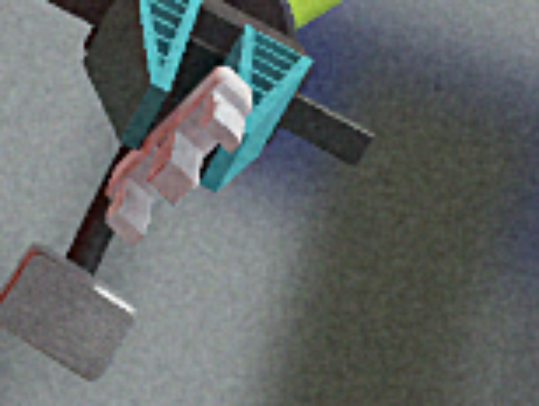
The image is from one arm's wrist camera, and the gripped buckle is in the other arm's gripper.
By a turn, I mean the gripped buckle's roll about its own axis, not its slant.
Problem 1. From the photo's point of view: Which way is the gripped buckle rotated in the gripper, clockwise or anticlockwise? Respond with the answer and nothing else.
clockwise

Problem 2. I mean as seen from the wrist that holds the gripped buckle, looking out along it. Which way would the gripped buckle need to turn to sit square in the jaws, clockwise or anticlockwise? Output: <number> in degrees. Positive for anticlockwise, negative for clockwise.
-15.9
